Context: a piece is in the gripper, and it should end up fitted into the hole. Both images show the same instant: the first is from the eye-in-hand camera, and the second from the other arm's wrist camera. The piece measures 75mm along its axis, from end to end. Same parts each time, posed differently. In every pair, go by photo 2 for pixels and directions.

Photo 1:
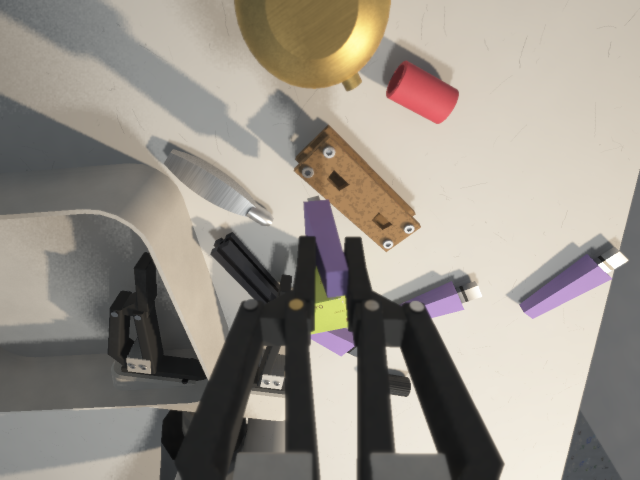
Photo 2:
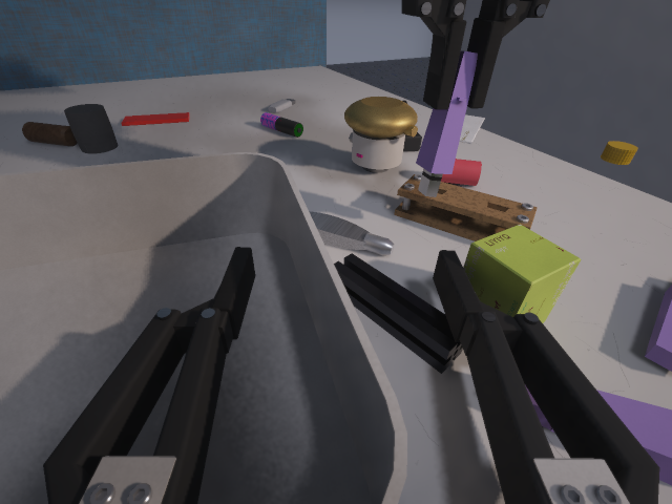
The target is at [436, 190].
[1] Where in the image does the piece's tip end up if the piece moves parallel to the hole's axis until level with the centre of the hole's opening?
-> [424, 201]

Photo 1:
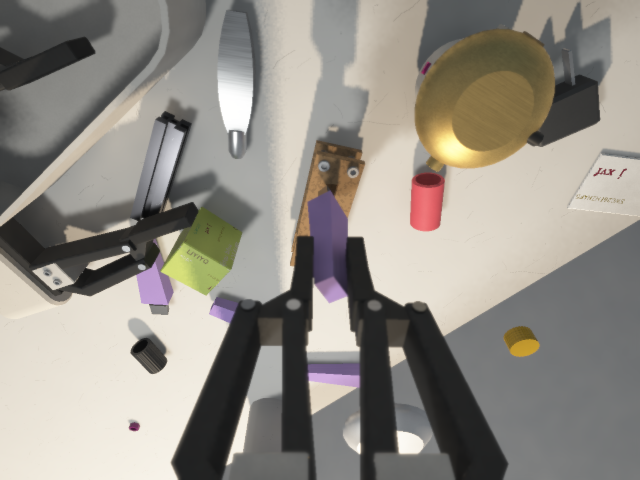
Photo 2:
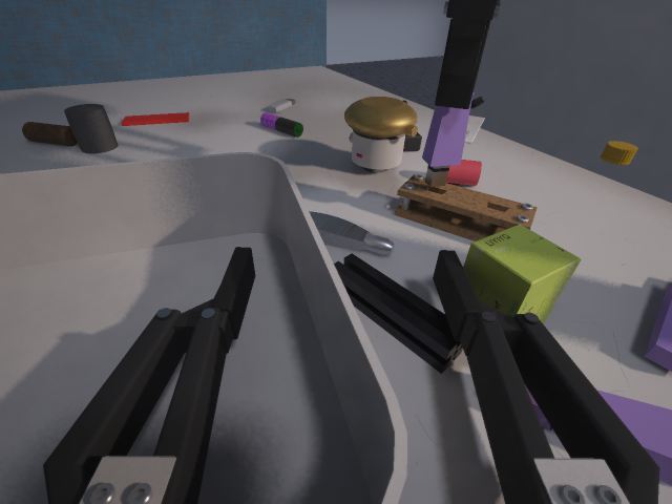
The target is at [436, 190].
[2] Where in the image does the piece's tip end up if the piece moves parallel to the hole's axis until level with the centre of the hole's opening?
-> [434, 191]

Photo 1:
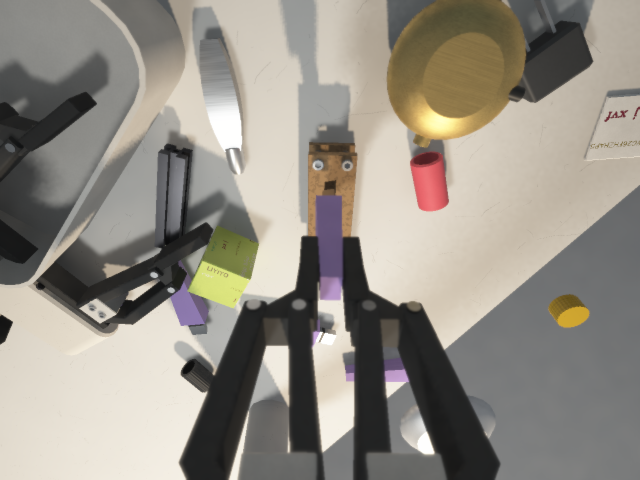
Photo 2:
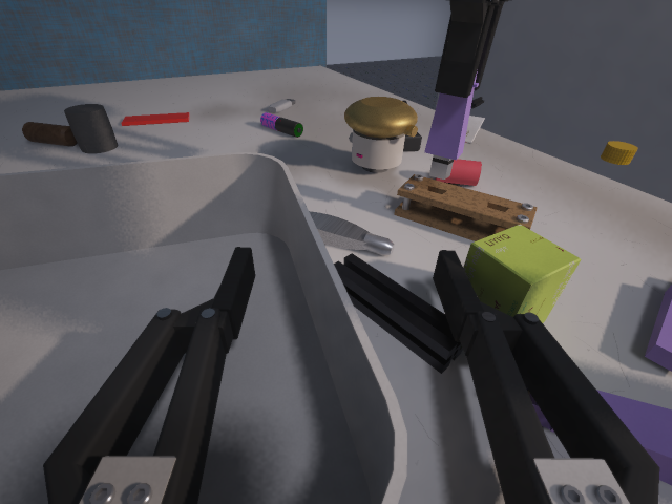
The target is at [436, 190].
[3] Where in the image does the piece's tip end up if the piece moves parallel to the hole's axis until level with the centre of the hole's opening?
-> [435, 191]

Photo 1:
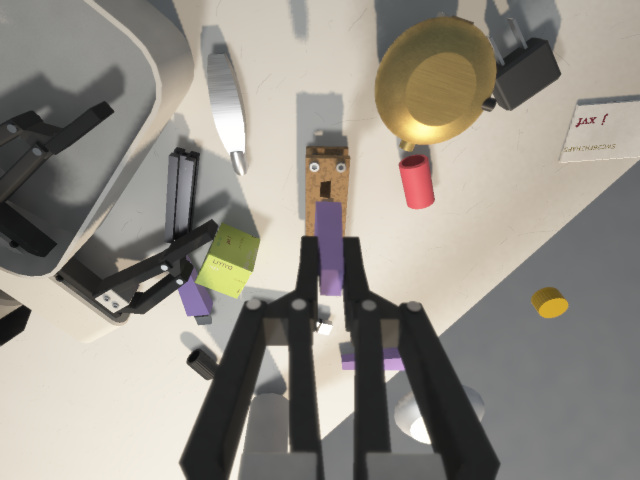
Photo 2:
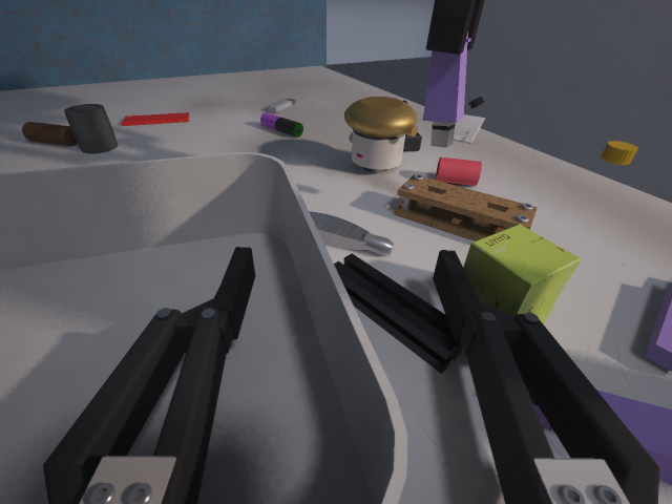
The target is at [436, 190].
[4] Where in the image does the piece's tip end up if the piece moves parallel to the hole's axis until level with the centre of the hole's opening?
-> [431, 188]

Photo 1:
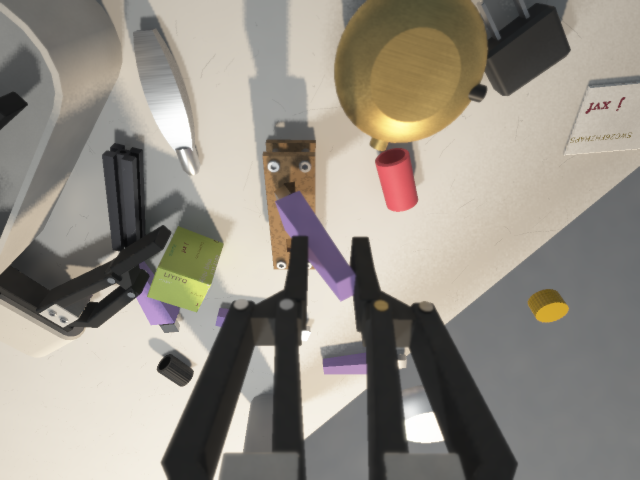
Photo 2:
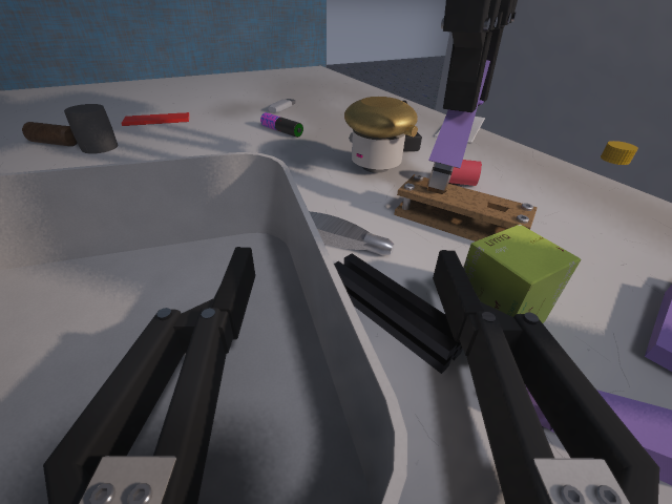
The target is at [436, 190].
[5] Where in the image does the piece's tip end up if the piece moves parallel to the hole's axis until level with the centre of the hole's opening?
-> [435, 193]

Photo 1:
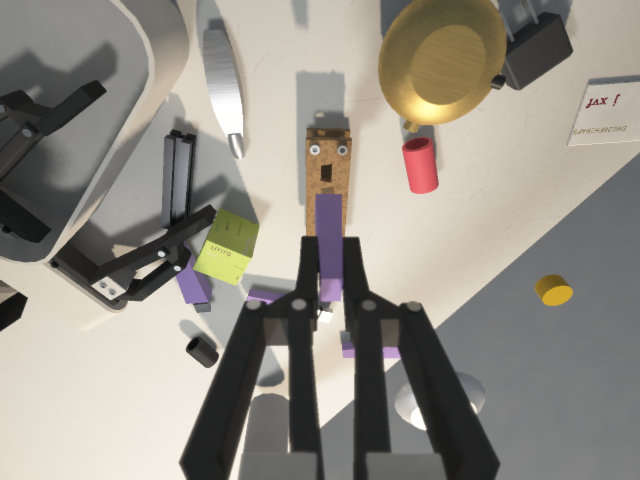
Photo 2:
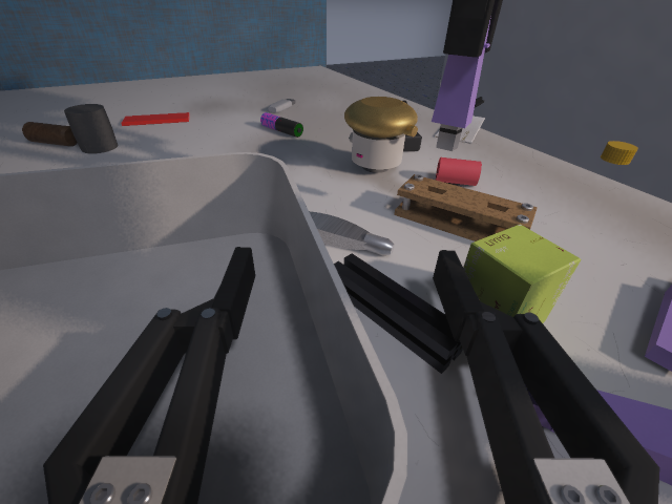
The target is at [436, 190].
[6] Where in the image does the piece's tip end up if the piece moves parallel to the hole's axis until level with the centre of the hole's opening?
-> [436, 190]
